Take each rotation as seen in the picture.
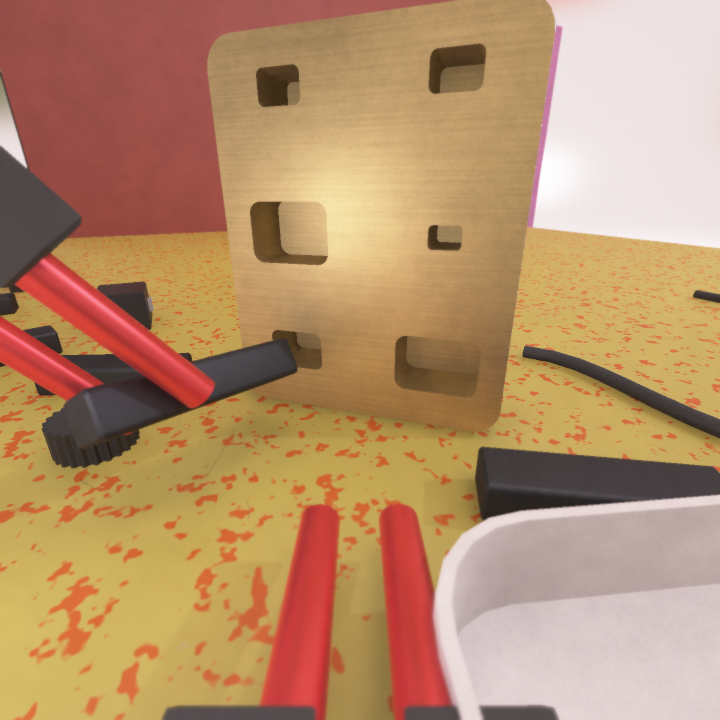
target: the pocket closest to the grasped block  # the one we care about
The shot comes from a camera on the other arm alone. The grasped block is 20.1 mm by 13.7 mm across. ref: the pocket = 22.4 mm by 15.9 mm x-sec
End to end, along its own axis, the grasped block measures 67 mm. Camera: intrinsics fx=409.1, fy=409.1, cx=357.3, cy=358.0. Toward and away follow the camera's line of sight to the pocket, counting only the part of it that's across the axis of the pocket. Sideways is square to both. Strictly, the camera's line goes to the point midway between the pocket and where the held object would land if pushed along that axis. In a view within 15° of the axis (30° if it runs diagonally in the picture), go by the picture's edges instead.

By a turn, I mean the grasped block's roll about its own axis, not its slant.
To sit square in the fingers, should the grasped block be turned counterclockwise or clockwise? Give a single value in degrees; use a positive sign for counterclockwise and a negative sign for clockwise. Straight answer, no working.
+1

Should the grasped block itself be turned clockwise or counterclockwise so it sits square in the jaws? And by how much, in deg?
counterclockwise, 1 degree
